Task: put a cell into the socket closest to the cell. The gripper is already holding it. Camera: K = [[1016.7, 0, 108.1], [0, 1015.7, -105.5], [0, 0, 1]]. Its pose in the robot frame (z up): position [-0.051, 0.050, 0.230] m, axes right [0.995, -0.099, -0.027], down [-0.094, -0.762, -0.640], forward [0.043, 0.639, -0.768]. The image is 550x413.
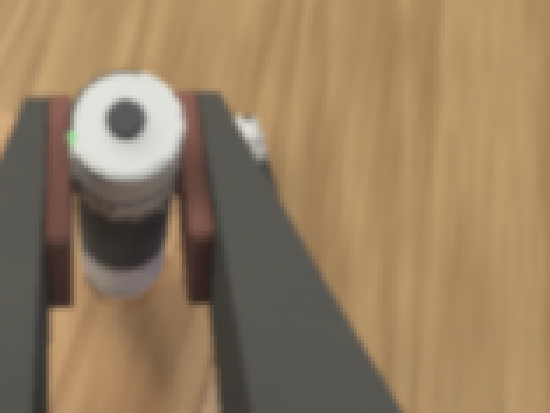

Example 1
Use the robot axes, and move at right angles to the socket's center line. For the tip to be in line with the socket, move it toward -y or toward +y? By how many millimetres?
0.5 mm +y
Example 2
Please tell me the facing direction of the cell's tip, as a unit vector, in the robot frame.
[-0.01, 0.10, -1.00]
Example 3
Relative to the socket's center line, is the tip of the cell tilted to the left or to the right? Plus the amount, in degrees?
1° left
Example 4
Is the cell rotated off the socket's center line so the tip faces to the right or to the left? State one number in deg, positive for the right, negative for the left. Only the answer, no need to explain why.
-1
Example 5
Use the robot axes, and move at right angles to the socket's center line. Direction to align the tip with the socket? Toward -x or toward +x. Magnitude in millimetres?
0.4 mm +x
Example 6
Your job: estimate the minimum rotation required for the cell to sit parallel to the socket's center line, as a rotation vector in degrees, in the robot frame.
[-6, -1, 0]
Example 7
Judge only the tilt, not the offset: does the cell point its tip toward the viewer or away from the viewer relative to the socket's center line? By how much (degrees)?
5° away
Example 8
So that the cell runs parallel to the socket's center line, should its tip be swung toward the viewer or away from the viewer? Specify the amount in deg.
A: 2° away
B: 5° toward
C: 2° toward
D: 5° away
B
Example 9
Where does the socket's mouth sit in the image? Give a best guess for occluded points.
(125, 265)
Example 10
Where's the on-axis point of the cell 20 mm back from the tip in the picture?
(123, 205)
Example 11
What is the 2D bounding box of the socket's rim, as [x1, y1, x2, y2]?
[83, 224, 167, 308]
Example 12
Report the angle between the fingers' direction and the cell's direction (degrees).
68
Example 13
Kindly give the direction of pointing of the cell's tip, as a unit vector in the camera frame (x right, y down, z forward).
[0.00, 0.56, 0.83]
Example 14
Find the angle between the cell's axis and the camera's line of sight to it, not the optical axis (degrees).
15
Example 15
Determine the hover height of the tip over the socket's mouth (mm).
5.4
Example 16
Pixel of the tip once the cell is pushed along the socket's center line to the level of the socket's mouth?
(122, 270)
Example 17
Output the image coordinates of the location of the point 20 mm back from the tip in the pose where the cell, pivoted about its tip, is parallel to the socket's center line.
(119, 188)
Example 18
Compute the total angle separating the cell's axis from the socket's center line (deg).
6
